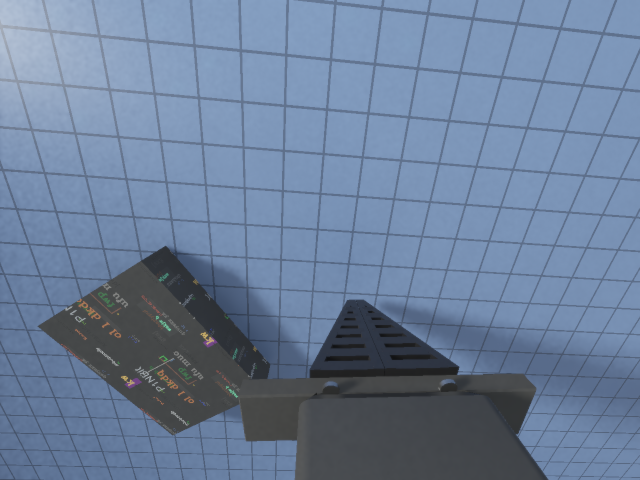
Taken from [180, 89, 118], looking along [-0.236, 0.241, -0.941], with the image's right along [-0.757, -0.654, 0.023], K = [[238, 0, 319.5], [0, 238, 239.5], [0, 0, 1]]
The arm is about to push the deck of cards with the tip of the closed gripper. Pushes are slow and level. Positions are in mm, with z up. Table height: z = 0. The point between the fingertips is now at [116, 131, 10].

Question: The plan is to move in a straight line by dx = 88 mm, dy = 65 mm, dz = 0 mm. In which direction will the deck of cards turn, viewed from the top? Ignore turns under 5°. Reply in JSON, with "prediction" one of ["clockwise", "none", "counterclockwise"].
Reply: {"prediction": "counterclockwise"}

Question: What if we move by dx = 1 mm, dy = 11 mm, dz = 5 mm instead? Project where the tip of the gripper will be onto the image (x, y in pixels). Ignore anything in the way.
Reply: [340, 320]

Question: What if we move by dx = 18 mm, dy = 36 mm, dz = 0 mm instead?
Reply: [287, 328]

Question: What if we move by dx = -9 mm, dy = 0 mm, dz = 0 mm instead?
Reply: [367, 312]
